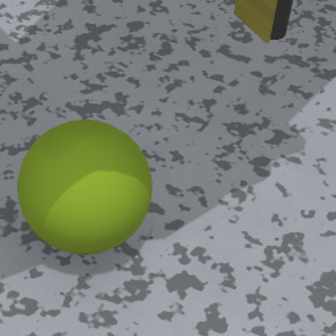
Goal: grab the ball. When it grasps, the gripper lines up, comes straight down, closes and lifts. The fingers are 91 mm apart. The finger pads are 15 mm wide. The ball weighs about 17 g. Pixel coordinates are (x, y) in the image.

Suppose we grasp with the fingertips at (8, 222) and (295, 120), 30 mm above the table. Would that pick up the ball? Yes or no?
No
